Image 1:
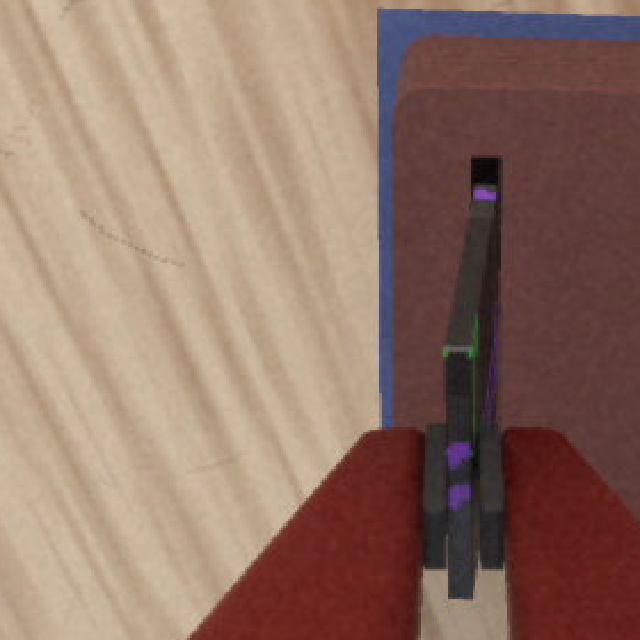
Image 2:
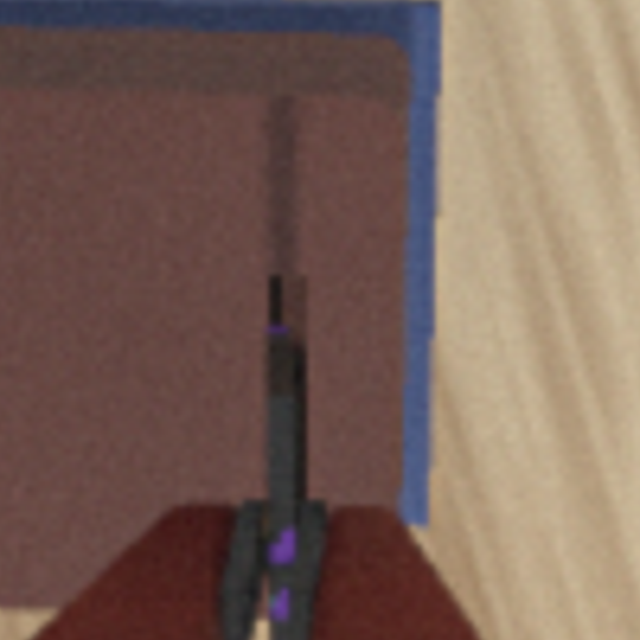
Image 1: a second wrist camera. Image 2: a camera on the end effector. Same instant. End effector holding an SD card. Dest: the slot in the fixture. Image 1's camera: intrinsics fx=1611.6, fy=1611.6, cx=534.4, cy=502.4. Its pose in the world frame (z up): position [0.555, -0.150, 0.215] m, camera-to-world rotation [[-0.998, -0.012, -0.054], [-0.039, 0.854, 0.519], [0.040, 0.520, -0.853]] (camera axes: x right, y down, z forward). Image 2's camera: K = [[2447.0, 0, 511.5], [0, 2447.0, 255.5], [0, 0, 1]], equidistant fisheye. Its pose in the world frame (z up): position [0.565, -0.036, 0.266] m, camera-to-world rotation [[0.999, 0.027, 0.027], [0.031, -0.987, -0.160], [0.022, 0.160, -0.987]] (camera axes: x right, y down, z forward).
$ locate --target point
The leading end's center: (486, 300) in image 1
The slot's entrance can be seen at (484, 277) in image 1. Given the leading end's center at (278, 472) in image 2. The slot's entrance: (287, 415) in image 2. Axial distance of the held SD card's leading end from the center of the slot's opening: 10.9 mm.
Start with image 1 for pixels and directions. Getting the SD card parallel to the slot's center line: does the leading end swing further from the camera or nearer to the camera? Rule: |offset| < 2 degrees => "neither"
Further
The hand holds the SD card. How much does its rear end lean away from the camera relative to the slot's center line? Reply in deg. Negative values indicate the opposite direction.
8
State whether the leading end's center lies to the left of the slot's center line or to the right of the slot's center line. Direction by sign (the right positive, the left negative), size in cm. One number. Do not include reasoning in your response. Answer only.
0.01
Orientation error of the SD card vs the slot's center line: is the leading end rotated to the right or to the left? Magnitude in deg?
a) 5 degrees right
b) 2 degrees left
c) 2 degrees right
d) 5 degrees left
a
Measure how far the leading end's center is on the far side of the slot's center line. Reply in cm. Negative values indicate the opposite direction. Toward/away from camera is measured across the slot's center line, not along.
-0.11
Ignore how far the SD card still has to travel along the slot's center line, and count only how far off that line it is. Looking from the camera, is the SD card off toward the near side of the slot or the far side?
Near side
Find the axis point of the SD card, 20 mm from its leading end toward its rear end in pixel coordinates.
(470, 405)
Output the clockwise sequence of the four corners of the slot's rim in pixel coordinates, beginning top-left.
(471, 156), (502, 157), (496, 391), (467, 391)
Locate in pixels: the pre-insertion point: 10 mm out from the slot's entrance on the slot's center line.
(485, 309)
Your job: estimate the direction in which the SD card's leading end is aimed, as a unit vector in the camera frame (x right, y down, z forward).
[0.04, -0.55, 0.83]
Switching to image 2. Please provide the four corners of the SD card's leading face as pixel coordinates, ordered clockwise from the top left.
(264, 327), (290, 326), (293, 613), (267, 613)
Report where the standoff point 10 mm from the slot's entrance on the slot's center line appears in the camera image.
(279, 455)
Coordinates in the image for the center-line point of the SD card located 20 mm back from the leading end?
(281, 527)
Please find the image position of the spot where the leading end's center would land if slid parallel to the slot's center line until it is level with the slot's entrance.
(287, 428)
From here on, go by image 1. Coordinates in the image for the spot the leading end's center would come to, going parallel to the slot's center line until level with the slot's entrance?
(484, 267)
